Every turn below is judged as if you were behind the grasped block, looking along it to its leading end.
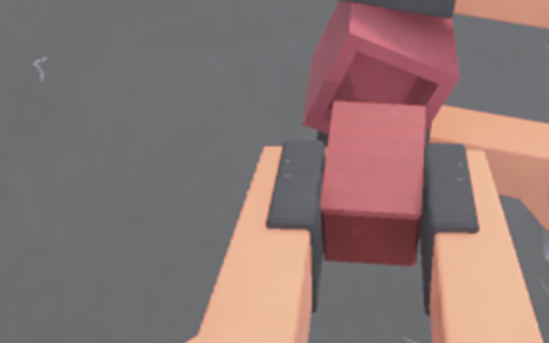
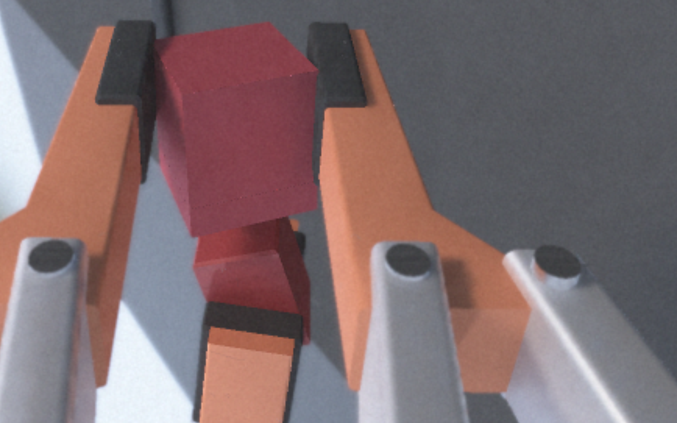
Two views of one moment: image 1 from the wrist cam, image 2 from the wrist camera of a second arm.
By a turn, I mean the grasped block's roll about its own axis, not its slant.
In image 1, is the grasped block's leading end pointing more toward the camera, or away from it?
Away

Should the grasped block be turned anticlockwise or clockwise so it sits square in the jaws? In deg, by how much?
0 deg

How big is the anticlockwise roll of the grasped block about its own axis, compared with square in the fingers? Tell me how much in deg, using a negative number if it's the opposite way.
0
